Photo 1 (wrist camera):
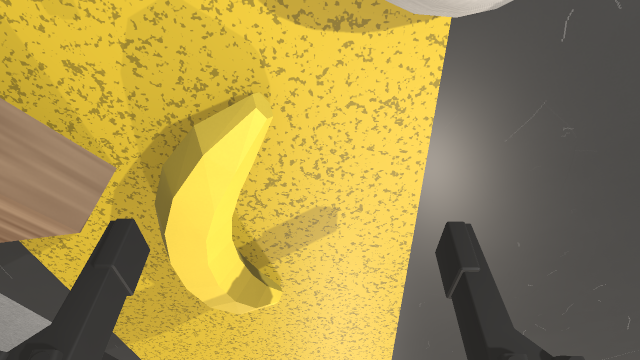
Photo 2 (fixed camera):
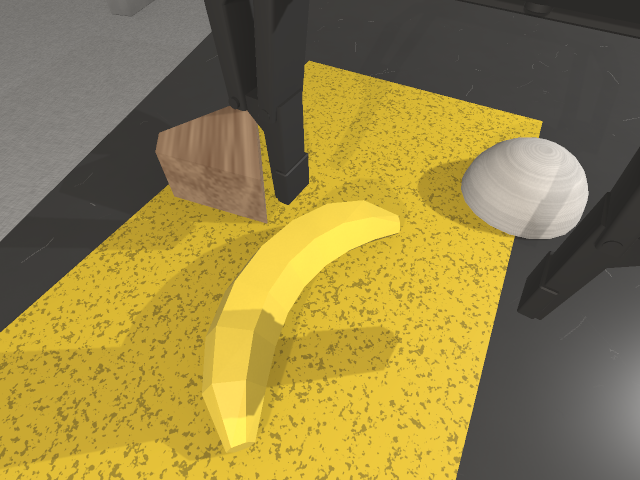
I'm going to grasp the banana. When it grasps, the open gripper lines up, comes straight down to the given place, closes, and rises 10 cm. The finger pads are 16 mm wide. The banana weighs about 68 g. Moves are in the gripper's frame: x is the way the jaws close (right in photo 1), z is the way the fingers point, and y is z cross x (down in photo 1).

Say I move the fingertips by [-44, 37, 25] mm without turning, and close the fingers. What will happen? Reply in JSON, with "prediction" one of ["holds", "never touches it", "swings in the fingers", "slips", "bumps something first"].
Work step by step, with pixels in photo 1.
Open fingertips: [92, 239] and [316, 241]
Their height above the table: 10 mm
Way in: clear.
The fingers overlap it by 17 mm from their tips.
Width at the pads: 31 mm
Once gripped, the pads press on it head-on.
Weight: about 68 g
Center of mass: [214, 237], 8 mm horizontally from the middle of where it's gripped
The pads can hold that.
Answer: {"prediction": "holds"}

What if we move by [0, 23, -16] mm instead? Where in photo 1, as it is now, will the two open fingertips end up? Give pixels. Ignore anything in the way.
[148, 308] and [435, 311]

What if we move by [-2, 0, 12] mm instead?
[147, 209] and [427, 212]
